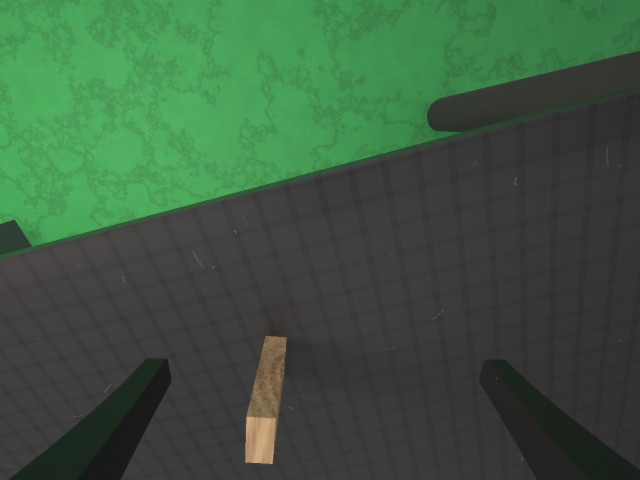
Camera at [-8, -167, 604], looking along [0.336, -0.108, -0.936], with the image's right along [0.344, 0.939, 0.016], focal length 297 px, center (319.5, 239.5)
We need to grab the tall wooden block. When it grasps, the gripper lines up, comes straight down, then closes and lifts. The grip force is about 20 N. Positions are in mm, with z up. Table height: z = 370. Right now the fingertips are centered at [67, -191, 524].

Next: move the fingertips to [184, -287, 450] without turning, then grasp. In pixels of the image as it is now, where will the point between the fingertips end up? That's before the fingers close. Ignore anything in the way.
[254, 445]

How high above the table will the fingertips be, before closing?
80 mm

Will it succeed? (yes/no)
yes

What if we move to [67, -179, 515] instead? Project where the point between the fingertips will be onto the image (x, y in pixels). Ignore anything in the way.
[355, 341]

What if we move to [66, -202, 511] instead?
[298, 348]
